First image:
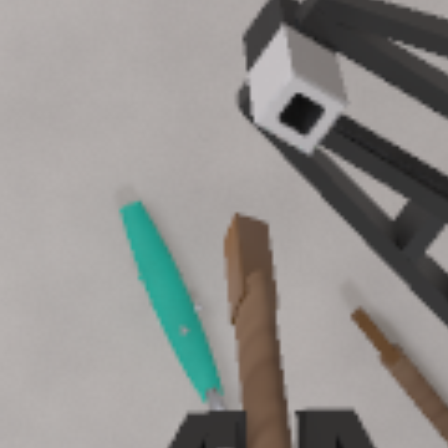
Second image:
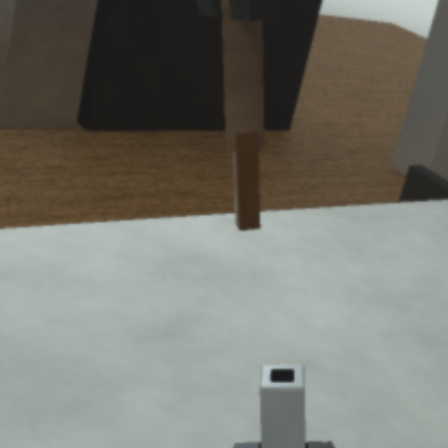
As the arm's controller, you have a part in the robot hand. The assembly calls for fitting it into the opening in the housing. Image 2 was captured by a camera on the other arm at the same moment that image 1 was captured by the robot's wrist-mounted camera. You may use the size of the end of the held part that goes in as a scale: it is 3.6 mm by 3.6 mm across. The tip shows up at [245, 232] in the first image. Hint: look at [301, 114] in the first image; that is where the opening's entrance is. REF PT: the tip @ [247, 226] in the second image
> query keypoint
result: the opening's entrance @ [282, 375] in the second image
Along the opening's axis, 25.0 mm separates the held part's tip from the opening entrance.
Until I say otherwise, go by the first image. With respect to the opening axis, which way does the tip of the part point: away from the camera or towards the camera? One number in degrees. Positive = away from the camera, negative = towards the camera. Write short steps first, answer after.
Tip at [245, 232]
30 mm back along its center line: [263, 395]
If it were straight, that would be at [263, 395]
The difference has a component of 0.0 px away from the camera
At about 9.93 px/mm, that's 0.0 / 9.93 = 0.0 mm
Its back end leans asin(0.0 / 30) = 0° that way
Answer: 0

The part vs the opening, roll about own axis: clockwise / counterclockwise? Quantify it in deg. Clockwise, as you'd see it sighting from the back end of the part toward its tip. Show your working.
Across its tip, its midline runs from [228, 227] to [262, 237]
Matched to the opening, that would run from [230, 223] to [260, 240]
So it's rolled about 14° counterclockwise
Answer: 14 deg counterclockwise
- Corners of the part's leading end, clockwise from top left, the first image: [234, 211], [269, 222], [256, 252], [222, 242]
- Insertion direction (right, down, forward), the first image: [-0.06, -0.33, 0.94]
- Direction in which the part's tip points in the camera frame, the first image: [-0.06, -0.33, 0.94]
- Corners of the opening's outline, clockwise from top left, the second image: [271, 369], [293, 369], [293, 381], [270, 381]
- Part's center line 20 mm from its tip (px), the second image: [244, 105]
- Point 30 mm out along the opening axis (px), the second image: [279, 209]
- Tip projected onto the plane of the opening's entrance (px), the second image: [252, 358]
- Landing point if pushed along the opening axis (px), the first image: [234, 126]
